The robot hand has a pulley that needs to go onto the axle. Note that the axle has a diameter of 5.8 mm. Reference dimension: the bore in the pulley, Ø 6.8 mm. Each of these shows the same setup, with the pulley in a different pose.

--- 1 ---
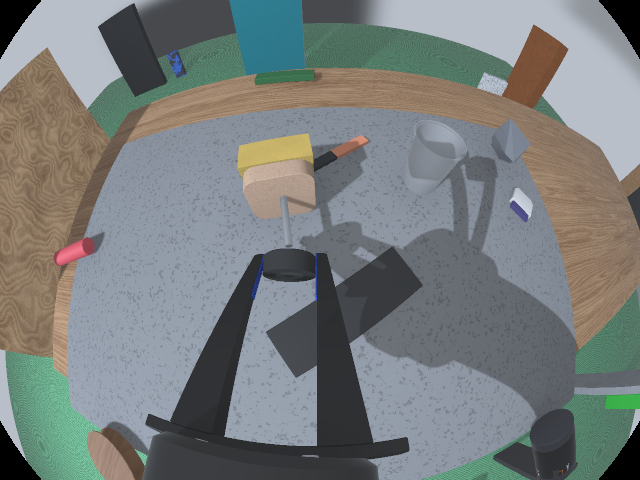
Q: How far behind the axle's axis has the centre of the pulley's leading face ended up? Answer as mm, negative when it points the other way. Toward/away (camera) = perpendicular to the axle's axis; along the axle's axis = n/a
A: -3.4

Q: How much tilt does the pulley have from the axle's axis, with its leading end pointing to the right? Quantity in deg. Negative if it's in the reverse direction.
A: +8
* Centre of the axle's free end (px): [288, 246]
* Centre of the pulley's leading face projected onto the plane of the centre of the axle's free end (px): [288, 244]
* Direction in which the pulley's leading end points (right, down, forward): [-0.02, -0.92, 0.39]

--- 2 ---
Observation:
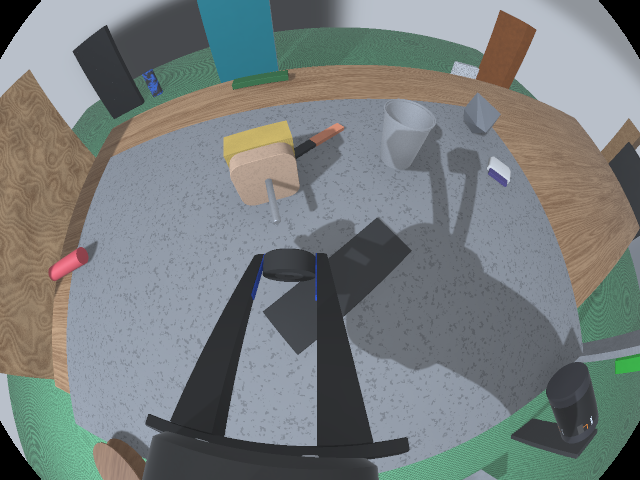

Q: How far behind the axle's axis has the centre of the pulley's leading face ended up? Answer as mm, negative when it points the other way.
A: -1.5

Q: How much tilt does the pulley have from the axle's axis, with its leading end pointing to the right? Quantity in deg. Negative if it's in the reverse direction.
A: +15

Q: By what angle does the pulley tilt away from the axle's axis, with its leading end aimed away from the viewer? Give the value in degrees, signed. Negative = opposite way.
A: -2
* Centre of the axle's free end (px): [277, 222]
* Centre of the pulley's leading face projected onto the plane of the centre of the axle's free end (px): [280, 220]
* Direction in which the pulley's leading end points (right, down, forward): [-0.02, -0.92, 0.39]

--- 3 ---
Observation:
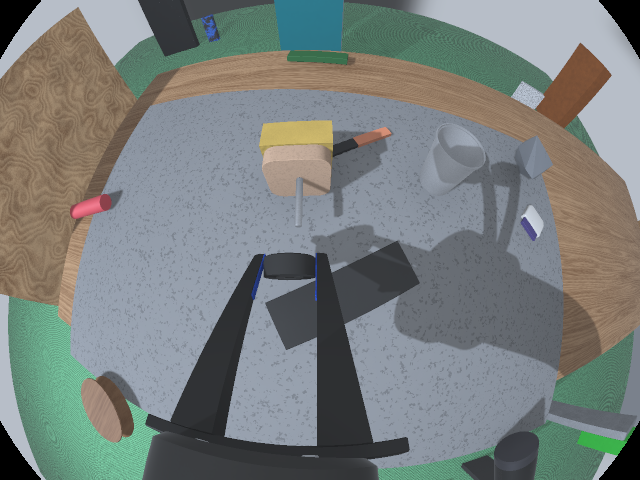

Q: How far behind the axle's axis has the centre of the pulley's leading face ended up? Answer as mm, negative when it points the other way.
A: -8.0

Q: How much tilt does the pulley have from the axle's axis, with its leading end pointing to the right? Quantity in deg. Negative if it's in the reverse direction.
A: -1

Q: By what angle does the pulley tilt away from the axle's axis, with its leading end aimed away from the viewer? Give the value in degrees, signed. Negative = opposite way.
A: -1
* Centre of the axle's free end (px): [298, 226]
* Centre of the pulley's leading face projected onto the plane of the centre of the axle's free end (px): [290, 222]
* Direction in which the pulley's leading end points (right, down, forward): [-0.03, -0.96, 0.27]
